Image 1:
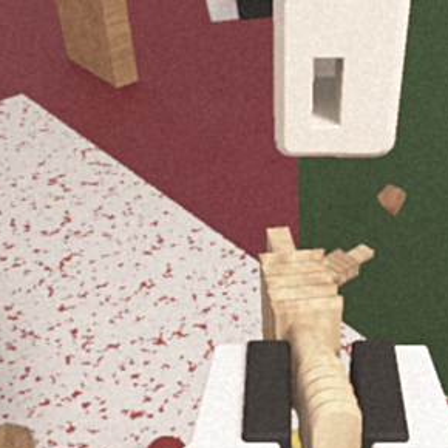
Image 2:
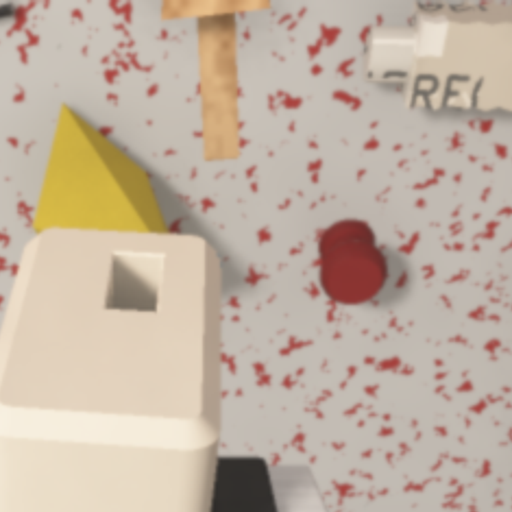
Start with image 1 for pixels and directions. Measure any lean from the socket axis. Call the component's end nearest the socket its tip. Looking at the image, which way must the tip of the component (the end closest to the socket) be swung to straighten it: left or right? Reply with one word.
right
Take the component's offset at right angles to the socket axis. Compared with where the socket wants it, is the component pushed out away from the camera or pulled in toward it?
Pushed out
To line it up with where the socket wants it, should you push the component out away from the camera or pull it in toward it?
Pull in
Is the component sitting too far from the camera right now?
Yes
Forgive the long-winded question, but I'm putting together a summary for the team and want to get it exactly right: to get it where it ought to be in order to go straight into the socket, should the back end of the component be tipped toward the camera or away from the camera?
Away
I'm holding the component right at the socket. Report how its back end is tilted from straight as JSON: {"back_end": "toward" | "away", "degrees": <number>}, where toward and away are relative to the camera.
{"back_end": "toward", "degrees": 9}
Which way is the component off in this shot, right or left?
It's off to the left.
